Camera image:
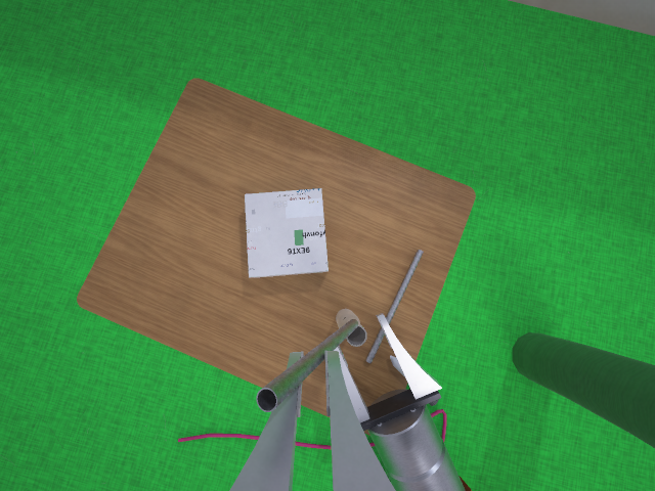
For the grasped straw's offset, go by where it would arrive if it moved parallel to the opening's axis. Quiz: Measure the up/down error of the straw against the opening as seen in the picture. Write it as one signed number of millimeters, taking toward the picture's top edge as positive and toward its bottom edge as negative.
+9.5 mm
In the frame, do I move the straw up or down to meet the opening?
down
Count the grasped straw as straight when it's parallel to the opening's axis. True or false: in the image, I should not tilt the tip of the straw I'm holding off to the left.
False
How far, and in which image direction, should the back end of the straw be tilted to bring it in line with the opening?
17° to the right
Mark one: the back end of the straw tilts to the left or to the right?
left
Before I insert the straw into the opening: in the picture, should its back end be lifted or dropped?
Lifted
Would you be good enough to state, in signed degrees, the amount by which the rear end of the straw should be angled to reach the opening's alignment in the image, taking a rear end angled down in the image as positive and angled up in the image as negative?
-2°
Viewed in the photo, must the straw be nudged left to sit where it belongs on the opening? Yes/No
No
